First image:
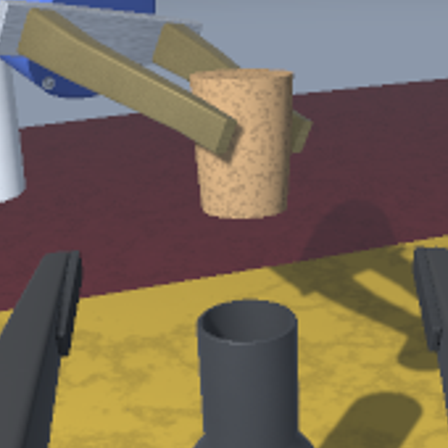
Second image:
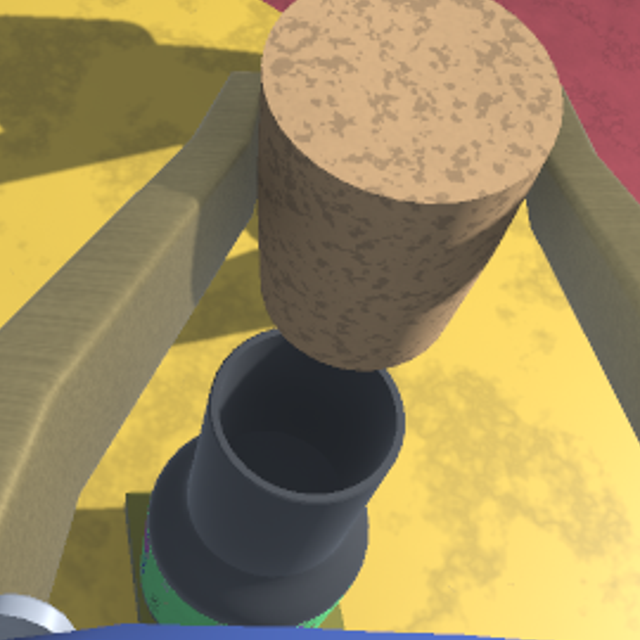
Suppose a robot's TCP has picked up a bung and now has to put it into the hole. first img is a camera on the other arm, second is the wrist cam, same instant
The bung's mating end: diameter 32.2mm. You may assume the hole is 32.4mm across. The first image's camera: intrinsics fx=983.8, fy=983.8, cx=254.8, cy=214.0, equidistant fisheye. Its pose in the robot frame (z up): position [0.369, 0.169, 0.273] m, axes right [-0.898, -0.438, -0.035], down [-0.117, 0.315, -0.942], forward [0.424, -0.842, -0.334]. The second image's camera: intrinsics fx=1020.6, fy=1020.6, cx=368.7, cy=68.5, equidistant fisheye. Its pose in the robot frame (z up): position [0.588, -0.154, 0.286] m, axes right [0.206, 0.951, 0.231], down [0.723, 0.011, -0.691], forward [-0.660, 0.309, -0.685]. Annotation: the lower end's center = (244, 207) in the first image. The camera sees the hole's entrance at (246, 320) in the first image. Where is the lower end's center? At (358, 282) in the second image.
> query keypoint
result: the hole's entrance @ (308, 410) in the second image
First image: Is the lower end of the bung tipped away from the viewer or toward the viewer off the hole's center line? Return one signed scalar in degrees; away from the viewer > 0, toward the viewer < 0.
-6

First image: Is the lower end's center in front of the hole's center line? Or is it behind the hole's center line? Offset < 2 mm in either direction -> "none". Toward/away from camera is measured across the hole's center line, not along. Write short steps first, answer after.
The first image: lower end at (244, 207), hole at (246, 320)
The second image: lower end at (358, 282), hole at (308, 410)
Let g be the gap along the axis, d the offset away from the first image's camera, and s the offset to the right in the first image
s ≈ 1.0 mm
In the first image it looks 37.8 mm out along the axis: 0.9 g + 0.43 d = 37.8
In the second image it looks 20.0 mm out along the axis: 0.46 g - 0.76 d + 0.46 s = 20.0
Solving: g = 42.1 mm, d = -0.2 mm
So: none
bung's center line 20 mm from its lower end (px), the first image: (243, 149)
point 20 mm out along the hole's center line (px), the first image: (244, 267)
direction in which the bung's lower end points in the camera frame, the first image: [0.02, 0.97, 0.24]
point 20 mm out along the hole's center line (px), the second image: (331, 358)
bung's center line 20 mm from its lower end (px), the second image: (379, 205)
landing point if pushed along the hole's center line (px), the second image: (305, 406)
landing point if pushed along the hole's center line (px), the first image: (249, 320)
